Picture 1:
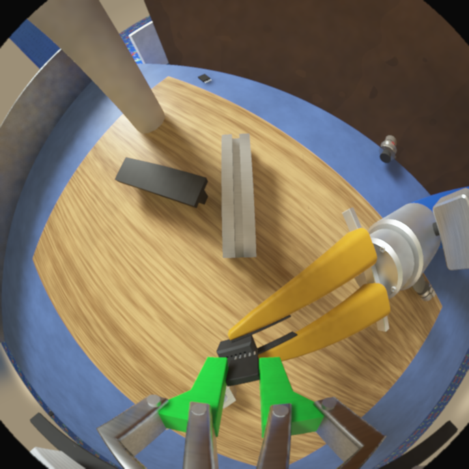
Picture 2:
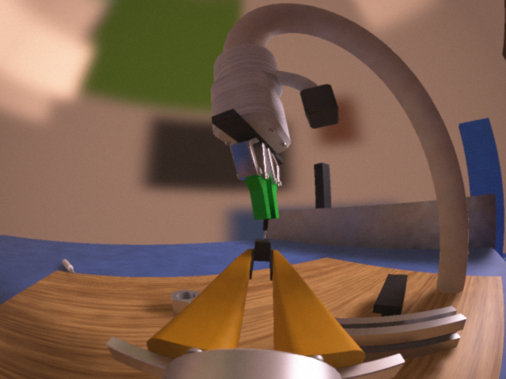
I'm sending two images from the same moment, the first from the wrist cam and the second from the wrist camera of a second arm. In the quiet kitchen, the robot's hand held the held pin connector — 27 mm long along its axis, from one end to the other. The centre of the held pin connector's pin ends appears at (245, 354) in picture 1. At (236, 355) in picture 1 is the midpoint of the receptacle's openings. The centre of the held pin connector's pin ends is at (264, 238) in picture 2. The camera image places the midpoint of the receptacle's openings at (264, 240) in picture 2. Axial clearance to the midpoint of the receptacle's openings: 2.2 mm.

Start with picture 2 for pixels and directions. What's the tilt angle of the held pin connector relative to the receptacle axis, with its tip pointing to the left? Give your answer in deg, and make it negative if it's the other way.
2.6
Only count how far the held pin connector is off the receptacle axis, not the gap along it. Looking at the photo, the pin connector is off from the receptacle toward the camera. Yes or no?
Yes
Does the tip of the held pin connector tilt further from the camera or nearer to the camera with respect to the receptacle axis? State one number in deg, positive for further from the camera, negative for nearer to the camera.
0.1
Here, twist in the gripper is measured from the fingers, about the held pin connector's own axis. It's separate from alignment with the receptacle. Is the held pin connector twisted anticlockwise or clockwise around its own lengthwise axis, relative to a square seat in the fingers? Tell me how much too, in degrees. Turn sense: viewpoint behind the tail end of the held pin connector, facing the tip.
Anticlockwise, 16.8°
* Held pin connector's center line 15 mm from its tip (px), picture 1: (243, 367)
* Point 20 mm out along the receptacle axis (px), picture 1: (232, 374)
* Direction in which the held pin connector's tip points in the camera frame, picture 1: [0.09, 0.20, 0.97]
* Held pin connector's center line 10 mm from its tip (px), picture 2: (265, 225)
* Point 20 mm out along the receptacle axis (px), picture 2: (265, 216)
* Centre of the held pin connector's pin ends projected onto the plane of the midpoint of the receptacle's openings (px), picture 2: (264, 240)
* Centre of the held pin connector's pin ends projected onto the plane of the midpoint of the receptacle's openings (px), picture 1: (245, 352)
